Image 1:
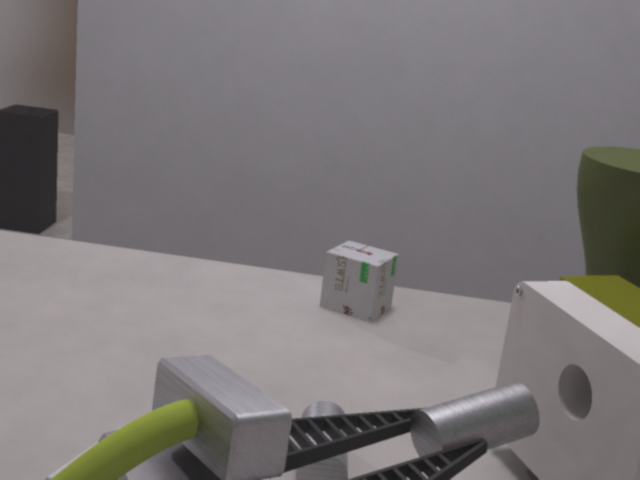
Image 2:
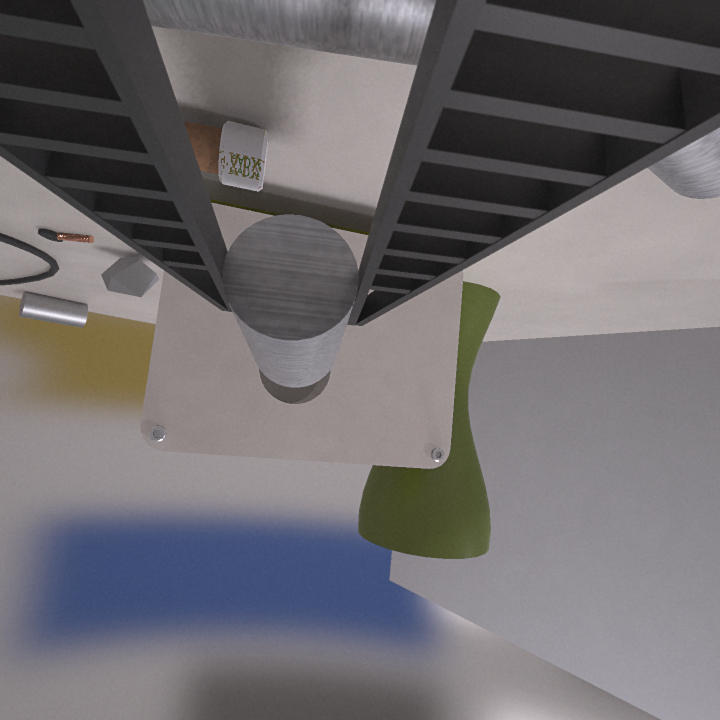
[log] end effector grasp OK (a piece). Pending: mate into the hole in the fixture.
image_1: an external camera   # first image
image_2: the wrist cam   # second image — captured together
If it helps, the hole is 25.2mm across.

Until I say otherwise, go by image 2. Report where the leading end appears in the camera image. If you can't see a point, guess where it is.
(295, 346)
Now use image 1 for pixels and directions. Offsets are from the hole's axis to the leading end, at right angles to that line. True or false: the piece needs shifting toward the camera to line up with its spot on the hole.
False
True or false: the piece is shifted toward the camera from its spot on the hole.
True
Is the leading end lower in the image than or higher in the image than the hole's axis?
lower
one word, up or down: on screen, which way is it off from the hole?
down
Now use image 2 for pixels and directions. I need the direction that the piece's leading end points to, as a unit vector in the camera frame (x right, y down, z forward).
[-0.13, 0.22, 0.97]
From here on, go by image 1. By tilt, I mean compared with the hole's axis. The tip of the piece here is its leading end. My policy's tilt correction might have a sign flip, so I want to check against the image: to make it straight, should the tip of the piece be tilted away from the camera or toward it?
The tip should be tilted toward the camera.
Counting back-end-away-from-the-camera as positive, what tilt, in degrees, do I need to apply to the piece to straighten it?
4 degrees
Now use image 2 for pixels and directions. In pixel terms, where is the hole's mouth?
(295, 368)
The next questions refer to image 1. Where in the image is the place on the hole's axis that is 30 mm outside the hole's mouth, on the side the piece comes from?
(516, 395)
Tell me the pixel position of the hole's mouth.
(574, 392)
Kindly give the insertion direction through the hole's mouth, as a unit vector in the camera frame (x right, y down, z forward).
[0.95, 0.01, 0.31]
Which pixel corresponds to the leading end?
(521, 408)
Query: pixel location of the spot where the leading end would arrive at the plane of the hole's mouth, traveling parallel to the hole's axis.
(578, 405)
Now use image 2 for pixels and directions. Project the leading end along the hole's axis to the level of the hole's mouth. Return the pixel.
(284, 355)
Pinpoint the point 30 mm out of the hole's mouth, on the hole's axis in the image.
(310, 361)
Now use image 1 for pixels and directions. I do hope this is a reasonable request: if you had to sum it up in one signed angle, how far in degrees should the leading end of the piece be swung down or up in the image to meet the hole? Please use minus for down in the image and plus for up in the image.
-11°
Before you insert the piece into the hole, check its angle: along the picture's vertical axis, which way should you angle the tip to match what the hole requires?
Down
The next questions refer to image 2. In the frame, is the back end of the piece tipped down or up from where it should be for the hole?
up
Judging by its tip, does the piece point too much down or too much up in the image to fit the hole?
down
